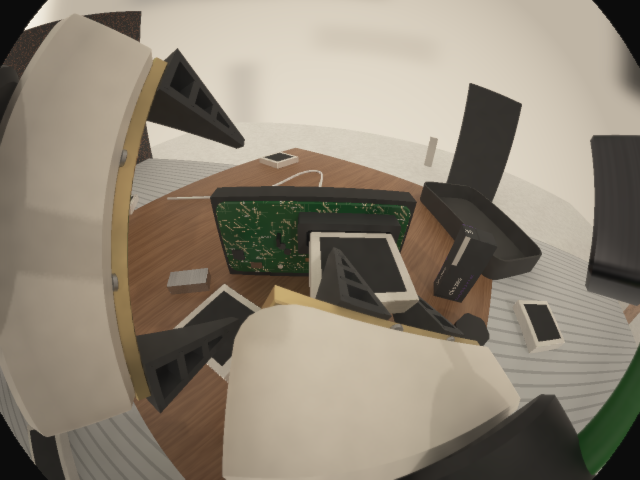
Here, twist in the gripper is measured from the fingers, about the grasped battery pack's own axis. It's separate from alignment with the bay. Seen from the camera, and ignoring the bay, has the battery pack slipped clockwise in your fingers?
No
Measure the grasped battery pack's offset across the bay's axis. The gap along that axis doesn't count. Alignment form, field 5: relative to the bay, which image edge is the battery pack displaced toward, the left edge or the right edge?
Right edge
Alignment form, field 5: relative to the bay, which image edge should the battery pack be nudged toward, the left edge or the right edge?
Left edge
